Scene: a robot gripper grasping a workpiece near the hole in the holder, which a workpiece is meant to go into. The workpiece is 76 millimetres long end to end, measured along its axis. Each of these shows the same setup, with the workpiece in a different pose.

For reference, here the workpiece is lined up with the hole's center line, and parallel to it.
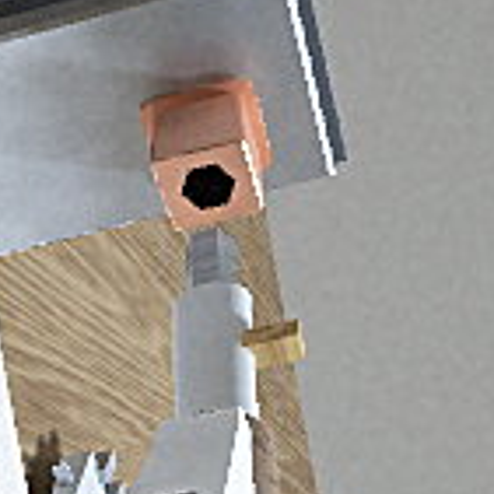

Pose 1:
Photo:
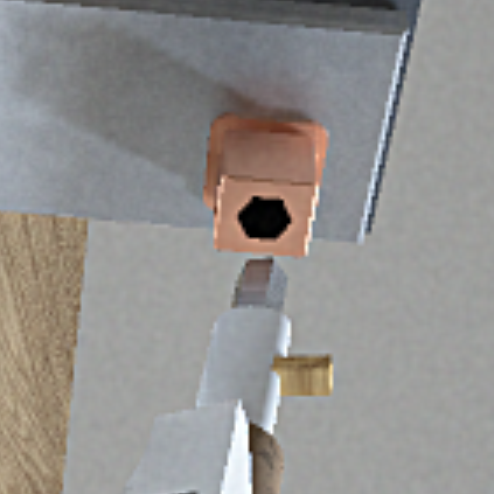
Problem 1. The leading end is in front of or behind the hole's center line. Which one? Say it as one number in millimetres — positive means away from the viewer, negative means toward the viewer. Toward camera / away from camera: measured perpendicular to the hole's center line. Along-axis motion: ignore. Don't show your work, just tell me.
2.2
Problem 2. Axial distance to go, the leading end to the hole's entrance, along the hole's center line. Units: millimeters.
12.2 mm

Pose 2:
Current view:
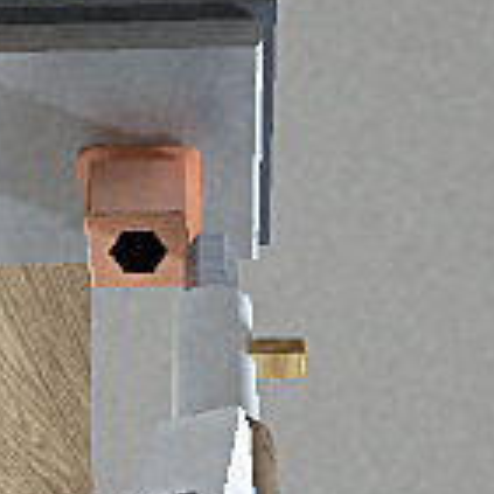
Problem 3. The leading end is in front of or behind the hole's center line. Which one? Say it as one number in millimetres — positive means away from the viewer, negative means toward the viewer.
-1.0
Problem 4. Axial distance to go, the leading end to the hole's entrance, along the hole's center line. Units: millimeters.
0.9 mm
